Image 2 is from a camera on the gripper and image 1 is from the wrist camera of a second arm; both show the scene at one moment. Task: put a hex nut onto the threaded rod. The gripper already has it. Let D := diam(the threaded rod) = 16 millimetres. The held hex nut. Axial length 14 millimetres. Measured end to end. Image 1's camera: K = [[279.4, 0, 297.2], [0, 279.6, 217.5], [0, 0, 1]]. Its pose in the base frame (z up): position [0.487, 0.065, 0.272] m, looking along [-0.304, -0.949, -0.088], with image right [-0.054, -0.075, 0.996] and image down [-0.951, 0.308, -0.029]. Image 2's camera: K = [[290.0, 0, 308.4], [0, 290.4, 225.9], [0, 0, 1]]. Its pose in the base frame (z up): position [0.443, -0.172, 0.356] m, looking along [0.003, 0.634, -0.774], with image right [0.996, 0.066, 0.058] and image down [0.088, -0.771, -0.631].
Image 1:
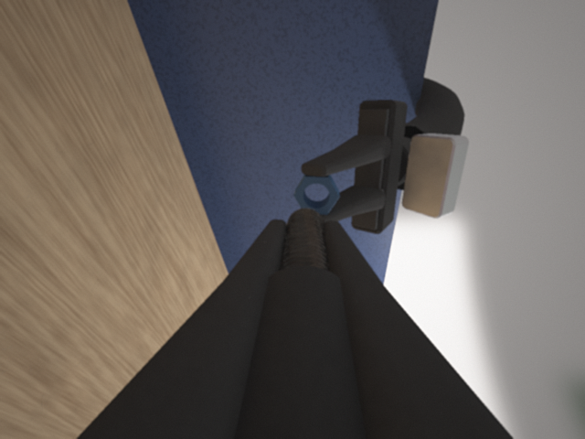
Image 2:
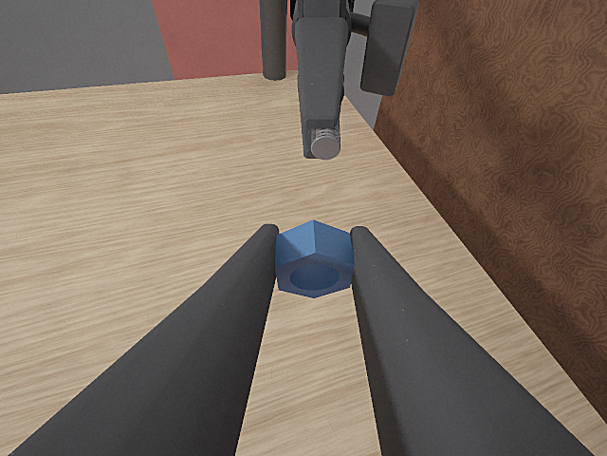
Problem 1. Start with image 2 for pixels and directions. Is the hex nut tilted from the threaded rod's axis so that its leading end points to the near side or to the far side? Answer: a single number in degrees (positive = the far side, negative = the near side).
+4

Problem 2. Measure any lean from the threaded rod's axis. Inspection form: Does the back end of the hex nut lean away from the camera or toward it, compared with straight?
The back end leans 4° toward the camera.

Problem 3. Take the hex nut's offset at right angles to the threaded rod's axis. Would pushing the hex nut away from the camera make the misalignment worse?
No

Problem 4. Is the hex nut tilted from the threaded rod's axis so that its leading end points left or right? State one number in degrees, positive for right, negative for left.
-4
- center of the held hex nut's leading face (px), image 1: [316, 196]
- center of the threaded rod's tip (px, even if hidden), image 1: [305, 225]
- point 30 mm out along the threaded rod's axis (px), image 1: [305, 204]
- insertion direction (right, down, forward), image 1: [-0.03, 0.34, -0.94]
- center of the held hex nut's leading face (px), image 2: [312, 245]
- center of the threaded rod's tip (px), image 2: [325, 149]
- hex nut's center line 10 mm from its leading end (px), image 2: [314, 269]
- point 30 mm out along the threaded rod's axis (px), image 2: [325, 190]
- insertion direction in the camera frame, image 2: [0.03, -0.80, 0.60]
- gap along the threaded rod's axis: 65 mm
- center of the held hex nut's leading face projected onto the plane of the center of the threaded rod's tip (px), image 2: [315, 138]
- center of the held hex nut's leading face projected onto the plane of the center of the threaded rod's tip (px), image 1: [320, 236]
